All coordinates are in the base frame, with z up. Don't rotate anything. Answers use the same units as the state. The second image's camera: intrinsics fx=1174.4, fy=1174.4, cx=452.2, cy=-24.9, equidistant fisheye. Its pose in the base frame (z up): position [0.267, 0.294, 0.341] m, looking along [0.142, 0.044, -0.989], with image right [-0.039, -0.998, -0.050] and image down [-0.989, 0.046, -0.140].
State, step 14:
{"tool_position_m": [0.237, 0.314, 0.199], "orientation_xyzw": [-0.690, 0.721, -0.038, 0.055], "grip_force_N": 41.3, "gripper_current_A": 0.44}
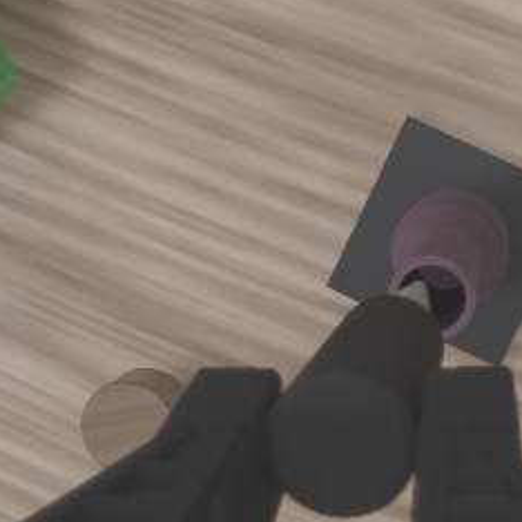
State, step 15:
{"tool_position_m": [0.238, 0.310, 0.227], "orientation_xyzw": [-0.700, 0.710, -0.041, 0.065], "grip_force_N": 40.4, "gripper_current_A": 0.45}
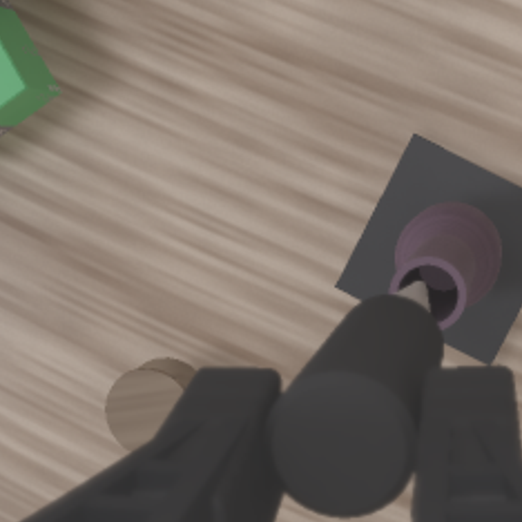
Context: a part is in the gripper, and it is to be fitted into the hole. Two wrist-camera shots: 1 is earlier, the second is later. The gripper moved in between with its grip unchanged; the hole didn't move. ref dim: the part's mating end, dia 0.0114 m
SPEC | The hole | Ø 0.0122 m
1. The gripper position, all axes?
[0.238, 0.310, 0.227]

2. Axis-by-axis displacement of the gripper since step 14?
[0.001, -0.004, 0.028]
